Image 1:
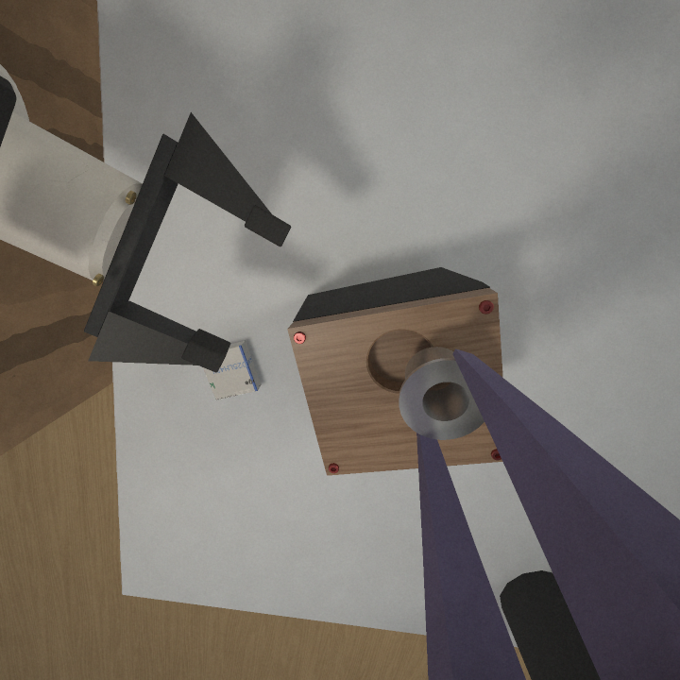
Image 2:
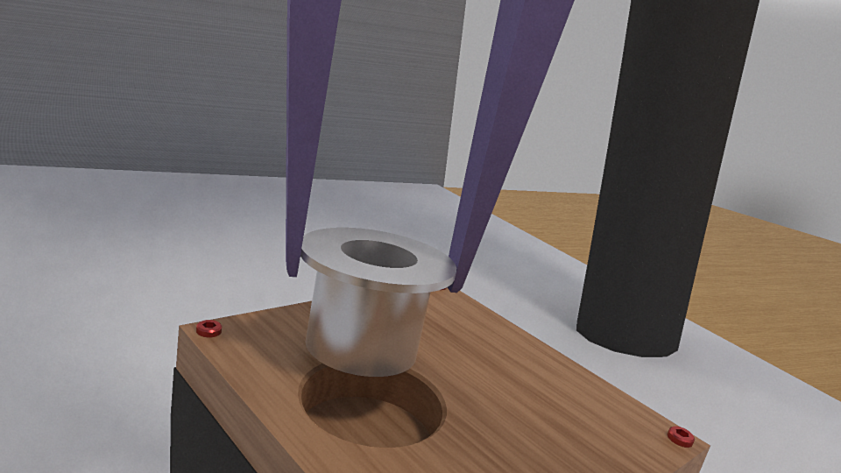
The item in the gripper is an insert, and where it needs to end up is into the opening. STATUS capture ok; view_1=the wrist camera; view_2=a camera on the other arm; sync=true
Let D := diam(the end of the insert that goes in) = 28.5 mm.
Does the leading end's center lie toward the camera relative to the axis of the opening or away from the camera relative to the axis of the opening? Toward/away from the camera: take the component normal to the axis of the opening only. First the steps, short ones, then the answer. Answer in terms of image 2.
Image 2: leading end at x=361, y=347, opening at x=373, y=397
Image 1: leading end at x=434, y=373, opening at x=401, y=362
Let g be the gap along the axis, d the offset away from image 2's camera, and s the offset to the right in image 2
s ≈ -5.1 mm
In image 2 it looks 11.6 mm out along the axis: 0.83 g + 0.56 d + 0.01 s = 11.6
In image 1 it looks 15.3 mm across the axis (right is positive): 0.77 d - 0.64 s = 15.3
Solving: g = 3.5 mm, d = 15.6 mm
=> away
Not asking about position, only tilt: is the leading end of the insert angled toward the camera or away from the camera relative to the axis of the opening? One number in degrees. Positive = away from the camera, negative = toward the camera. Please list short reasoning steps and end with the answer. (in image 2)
If it were straight, the insert would be seen about 60° from end-on
It's seen about 63° from end-on
Its rear end leans 63 - 60 = 3° away from the camera, so its leading end points toward the camera
=> -3
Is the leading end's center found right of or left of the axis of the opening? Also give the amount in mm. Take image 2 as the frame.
left, 5.1 mm
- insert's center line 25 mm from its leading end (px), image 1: x=445, y=401
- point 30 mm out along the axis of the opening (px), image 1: x=404, y=390
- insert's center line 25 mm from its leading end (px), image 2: x=378, y=255
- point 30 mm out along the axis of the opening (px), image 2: x=396, y=282
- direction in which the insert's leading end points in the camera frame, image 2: [-0.20, 0.94, 0.28]
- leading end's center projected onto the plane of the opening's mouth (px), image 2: x=359, y=359
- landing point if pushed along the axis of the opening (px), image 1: x=433, y=370
